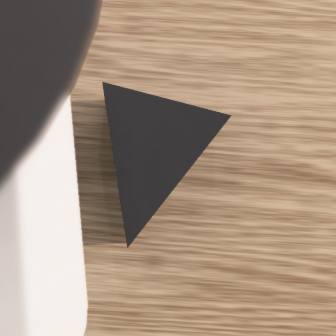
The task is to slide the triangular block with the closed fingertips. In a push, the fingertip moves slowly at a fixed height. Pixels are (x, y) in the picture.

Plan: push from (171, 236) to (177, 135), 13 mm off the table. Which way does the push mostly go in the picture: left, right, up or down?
up

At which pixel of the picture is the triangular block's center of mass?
(151, 152)

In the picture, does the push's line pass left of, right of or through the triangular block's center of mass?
Right of it

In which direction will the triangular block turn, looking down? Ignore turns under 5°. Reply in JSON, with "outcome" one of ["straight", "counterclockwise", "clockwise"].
{"outcome": "counterclockwise"}
